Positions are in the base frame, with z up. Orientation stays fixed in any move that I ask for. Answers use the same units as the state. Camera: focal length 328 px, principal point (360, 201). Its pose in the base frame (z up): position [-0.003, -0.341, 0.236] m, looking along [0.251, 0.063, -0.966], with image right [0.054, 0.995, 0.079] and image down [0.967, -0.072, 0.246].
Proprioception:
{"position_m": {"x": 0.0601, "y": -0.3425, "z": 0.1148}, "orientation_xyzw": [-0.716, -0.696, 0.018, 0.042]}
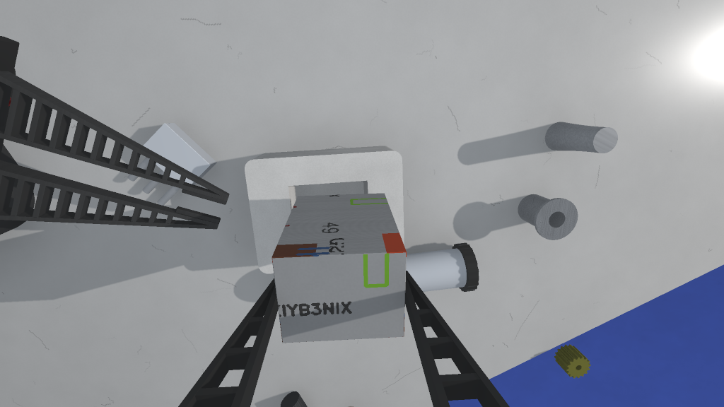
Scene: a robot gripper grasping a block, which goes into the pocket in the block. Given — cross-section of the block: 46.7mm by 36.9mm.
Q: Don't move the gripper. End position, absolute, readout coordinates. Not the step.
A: {"x": 0.0601, "y": -0.3425, "z": 0.1148}
